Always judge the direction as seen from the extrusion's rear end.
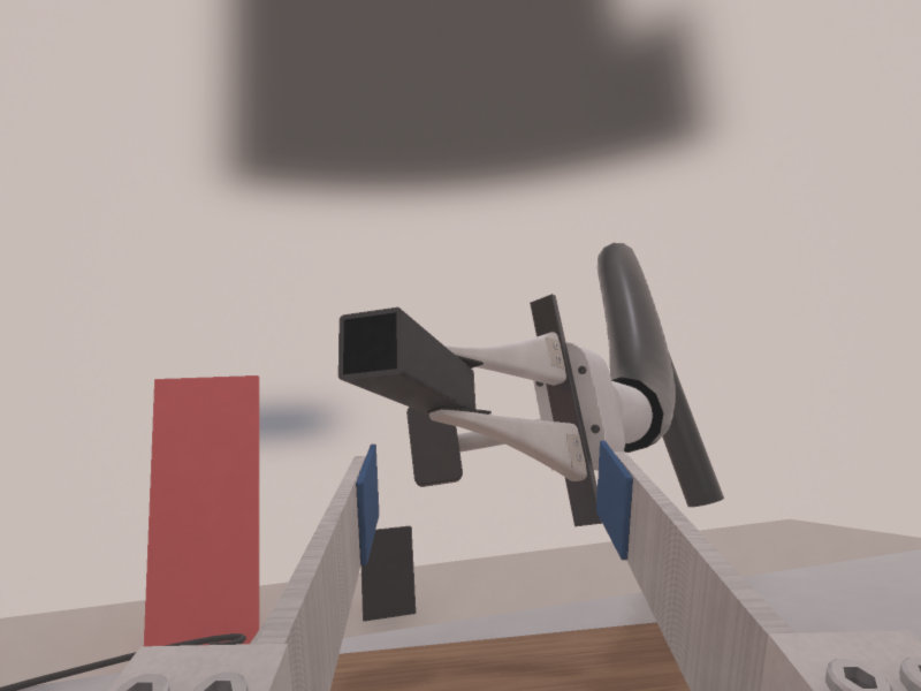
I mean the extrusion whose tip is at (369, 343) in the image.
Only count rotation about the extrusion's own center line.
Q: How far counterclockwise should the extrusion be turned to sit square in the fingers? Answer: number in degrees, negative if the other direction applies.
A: -5.9
